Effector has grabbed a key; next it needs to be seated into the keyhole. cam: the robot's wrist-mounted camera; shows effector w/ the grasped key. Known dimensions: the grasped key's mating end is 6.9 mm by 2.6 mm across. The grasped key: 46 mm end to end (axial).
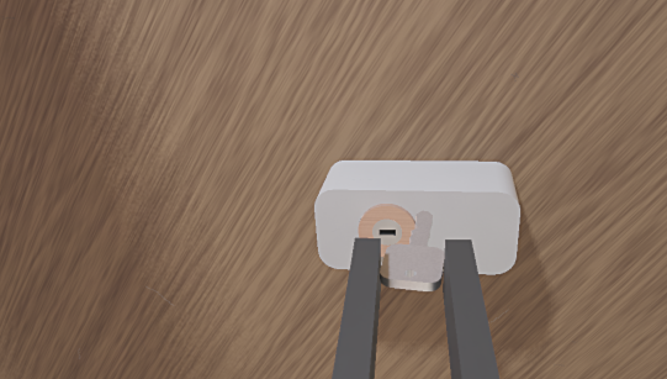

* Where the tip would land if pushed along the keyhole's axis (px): [426, 201]

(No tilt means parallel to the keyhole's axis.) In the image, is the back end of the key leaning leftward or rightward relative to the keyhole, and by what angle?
Leftward, 4°

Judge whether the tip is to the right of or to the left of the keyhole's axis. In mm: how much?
14.4 mm right
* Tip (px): [425, 213]
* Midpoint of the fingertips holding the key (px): [412, 263]
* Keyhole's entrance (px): [387, 232]

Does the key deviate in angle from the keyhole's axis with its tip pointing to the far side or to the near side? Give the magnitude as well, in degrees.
5° to the near side

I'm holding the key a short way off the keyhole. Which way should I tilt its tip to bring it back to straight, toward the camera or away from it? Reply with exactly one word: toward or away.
away
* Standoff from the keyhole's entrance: 11.2 mm

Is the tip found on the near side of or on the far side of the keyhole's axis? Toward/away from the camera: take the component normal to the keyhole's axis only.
Near side

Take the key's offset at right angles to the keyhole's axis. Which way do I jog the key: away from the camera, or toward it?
away
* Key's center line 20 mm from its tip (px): [418, 241]
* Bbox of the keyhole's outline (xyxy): [378, 229, 395, 235]
